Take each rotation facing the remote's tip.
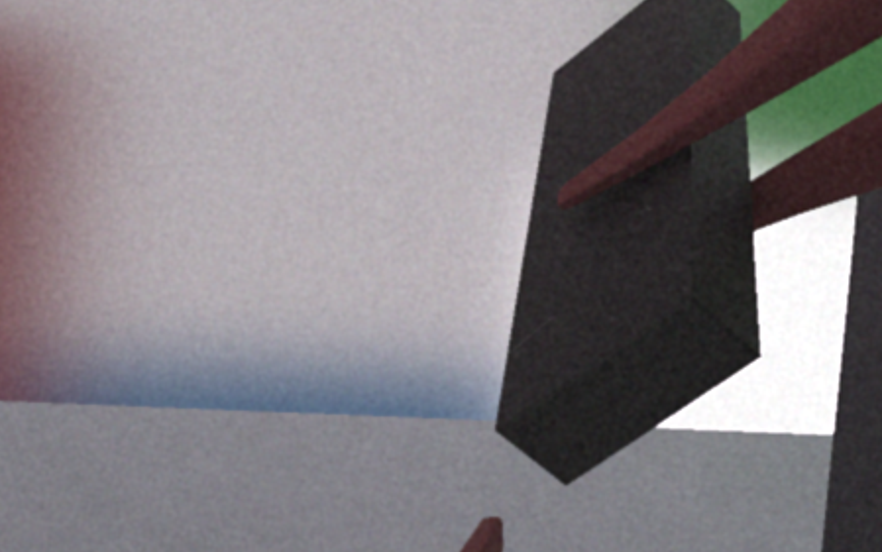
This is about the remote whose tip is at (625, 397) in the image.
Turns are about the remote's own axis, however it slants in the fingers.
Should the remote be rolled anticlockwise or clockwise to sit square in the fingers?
Clockwise

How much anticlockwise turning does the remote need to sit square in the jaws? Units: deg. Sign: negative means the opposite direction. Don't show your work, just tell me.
-5
